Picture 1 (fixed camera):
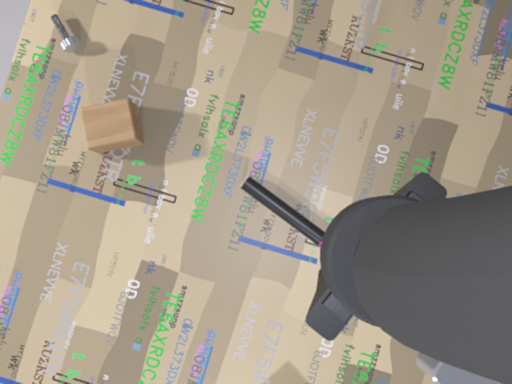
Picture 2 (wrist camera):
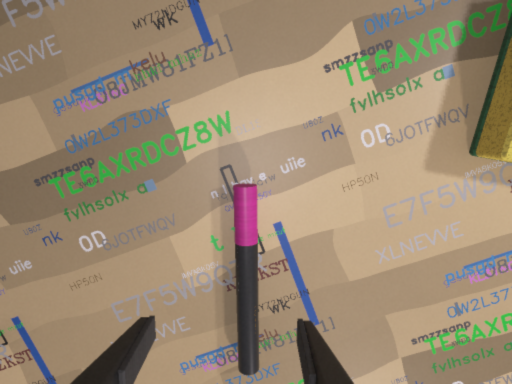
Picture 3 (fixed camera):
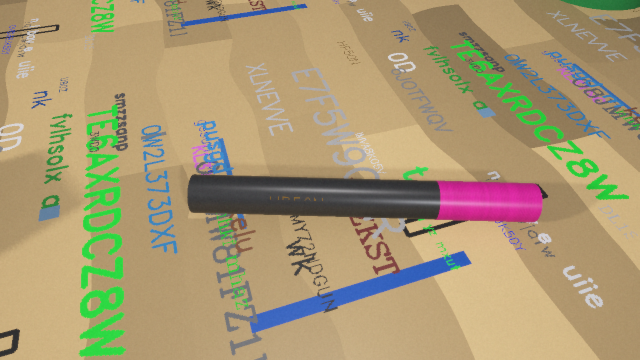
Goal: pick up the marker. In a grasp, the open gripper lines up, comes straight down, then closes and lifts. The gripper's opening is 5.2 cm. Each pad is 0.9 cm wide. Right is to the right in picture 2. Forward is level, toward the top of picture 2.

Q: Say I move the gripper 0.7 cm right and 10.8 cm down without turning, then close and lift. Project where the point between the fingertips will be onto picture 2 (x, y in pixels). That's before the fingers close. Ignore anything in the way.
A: [251, 233]

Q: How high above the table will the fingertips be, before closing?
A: 0.6 cm

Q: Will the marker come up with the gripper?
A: Yes

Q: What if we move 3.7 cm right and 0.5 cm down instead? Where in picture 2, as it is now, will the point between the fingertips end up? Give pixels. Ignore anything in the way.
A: [322, 319]

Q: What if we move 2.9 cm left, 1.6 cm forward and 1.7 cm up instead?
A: [127, 313]

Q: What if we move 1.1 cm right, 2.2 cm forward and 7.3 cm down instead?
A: [256, 217]

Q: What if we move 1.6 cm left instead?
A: [183, 328]

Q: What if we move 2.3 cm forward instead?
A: [225, 270]

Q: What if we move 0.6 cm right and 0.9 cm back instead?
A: [242, 349]

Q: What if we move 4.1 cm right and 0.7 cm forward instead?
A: [338, 309]

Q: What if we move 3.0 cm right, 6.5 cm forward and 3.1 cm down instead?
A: [301, 145]
